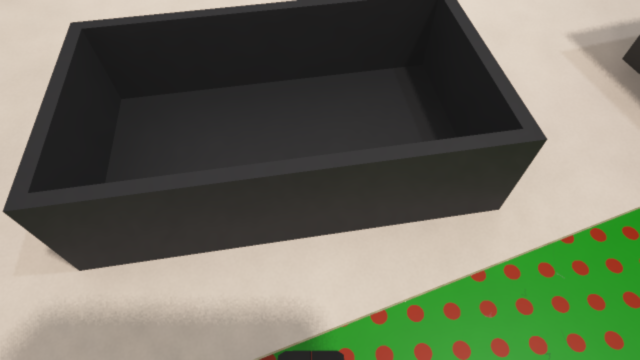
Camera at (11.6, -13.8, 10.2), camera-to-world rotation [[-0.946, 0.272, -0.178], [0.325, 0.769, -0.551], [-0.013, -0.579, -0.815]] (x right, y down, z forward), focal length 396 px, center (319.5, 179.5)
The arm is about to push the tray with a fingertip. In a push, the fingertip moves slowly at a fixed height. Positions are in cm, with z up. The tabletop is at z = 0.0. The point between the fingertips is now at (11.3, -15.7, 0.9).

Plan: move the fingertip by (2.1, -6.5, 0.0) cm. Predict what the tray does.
It slides, and turns clockwise by about 25° (seen from above).
